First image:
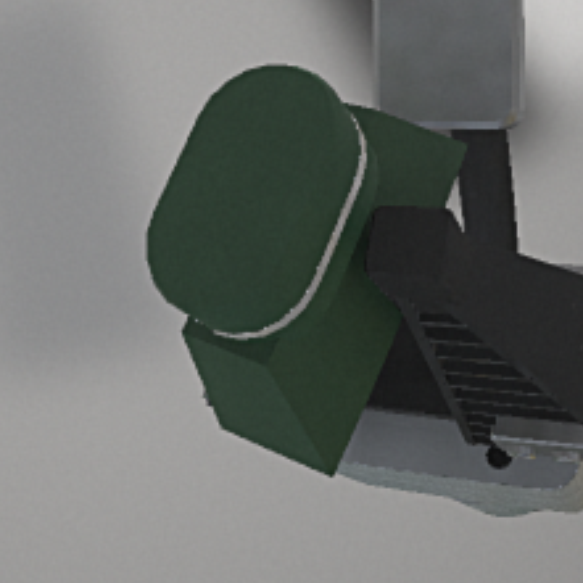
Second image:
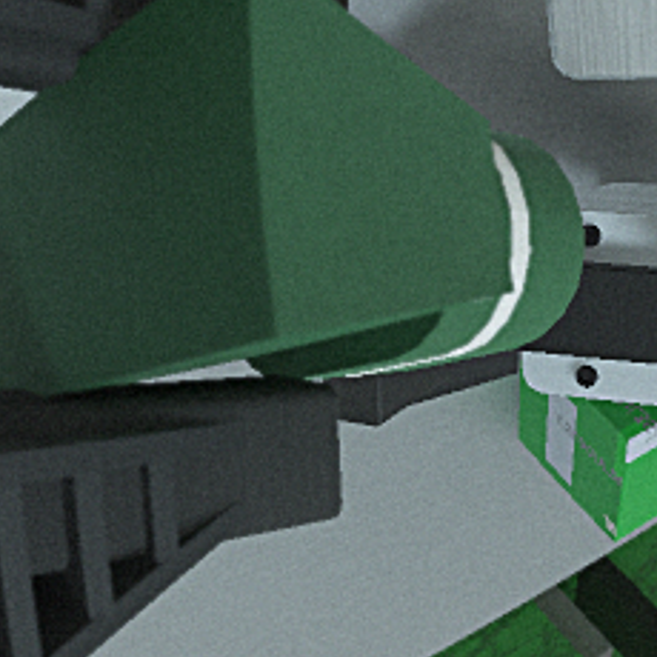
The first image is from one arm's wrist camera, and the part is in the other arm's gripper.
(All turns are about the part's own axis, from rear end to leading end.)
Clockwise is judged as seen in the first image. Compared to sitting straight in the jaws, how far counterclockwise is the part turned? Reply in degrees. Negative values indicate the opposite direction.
-13
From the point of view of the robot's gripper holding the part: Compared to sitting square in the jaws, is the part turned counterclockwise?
Yes
